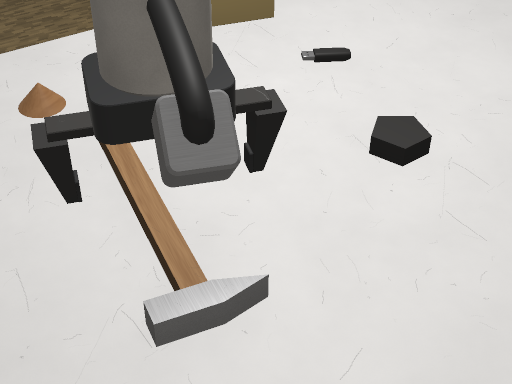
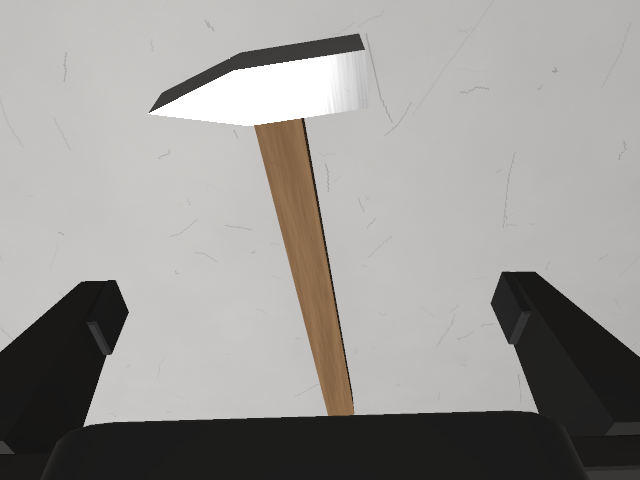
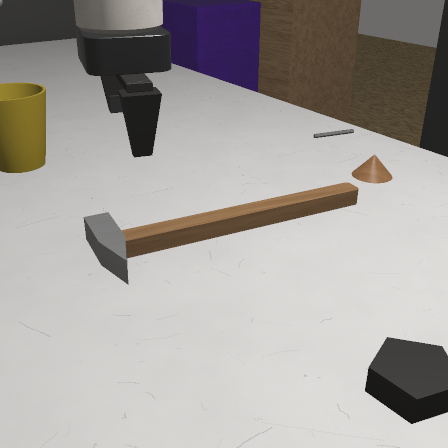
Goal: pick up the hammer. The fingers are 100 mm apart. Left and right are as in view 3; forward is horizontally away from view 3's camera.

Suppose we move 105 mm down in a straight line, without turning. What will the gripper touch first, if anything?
The table
